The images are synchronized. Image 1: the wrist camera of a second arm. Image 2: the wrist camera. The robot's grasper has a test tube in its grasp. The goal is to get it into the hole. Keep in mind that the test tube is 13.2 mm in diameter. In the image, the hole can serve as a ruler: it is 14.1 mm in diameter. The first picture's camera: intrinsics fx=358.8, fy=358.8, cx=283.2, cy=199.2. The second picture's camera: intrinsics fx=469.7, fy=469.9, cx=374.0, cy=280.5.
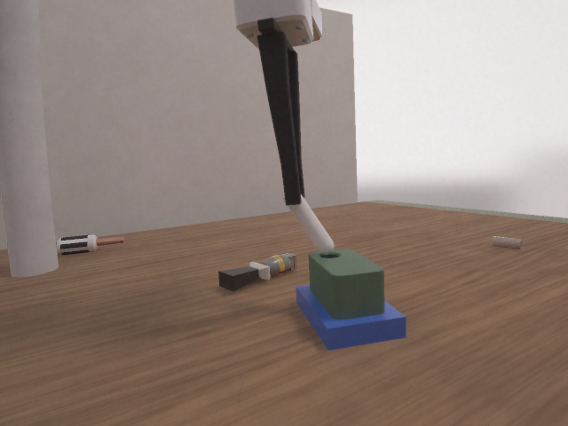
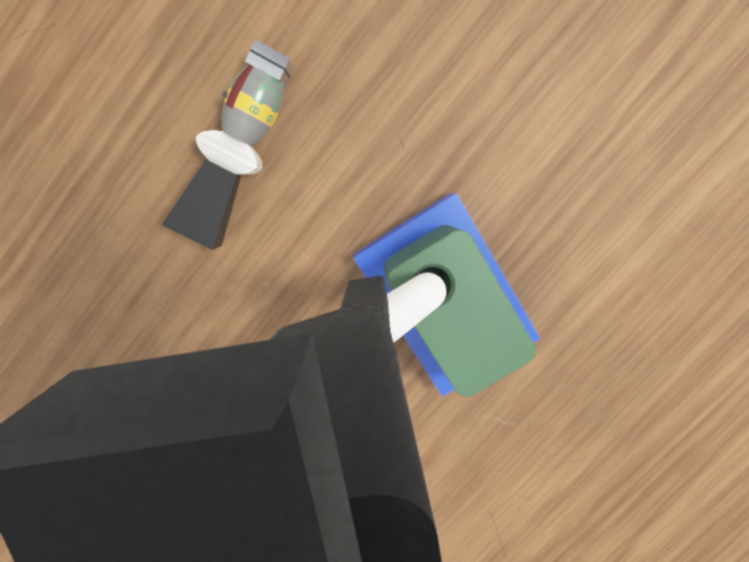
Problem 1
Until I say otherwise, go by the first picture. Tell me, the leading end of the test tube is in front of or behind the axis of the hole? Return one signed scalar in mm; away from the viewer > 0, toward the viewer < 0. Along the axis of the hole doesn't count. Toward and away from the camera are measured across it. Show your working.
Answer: The first picture: leading end at (329, 252), hole at (329, 255)
The second picture: leading end at (434, 286), hole at (433, 286)
Let g be the gap along the axis, d the offset away from the first picture's camera, and s the offset to the right in the first picture
s ≈ 0.2 mm
In the first picture it looks 1.8 mm out along the axis: 0.96 g + 0.26 d = 1.8
In the second picture it looks 0.4 mm out along the axis: 0.26 g - 0.88 d + 0.41 s = 0.4
Solving: g = 1.8 mm, d = 0.2 mm
Answer: 0.2
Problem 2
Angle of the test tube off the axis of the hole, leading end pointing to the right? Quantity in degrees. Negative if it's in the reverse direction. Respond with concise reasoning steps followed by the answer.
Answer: Leading end at (329, 252)
30 mm back along its center line: (307, 219)
If it were straight, that would be at (328, 212)
The difference has a component of 21.6 px to the left
At about 1.36 px/mm, that's 21.6 / 1.36 = 15.9 mm
Its back end leans asin(15.9 / 30) = 32° that way, so its leading end points to the right
Answer: 32
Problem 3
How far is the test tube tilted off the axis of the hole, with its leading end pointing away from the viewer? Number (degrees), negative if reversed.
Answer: -2
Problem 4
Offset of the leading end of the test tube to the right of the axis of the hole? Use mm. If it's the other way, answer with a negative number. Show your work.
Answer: Leading end at (329, 252), hole at (329, 255)
Gap along the axis ≈ 1.8 mm
Pushed straight in, it lands at (330, 255)
Its miss has a component of 0.2 px to the right
Scale that way ≈ 1.36 px/mm
Offset = 0.2 / 1.36 = 0.1 mm
Answer: 0.1
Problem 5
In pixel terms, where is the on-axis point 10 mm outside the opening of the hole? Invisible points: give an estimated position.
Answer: (329, 241)
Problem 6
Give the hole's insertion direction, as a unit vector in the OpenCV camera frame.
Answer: [0.05, 0.99, 0.11]
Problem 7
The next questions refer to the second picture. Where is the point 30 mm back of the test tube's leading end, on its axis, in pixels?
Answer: (397, 312)
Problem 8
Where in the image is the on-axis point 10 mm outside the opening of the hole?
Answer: (437, 291)
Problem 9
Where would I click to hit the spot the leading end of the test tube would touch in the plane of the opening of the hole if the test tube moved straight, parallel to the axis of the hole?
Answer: (433, 285)
